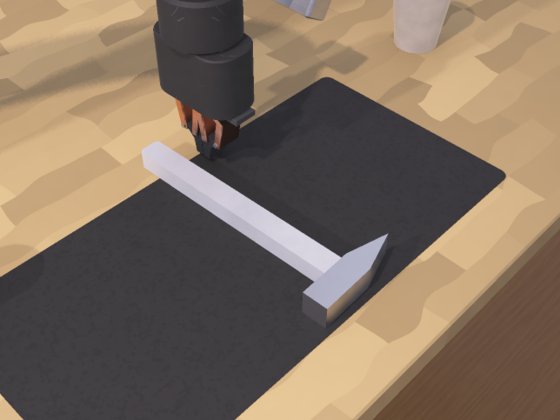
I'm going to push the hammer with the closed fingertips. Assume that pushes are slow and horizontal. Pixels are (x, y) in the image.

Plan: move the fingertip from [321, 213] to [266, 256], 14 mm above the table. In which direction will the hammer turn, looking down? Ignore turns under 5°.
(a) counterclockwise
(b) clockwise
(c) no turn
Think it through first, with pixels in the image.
In the image, it goes mostly left.
The center of mass is at [328, 271].
The push's line passes above the center of mass.
Pushing left, above the center of mass, turns it counterclockwise.
Answer: a
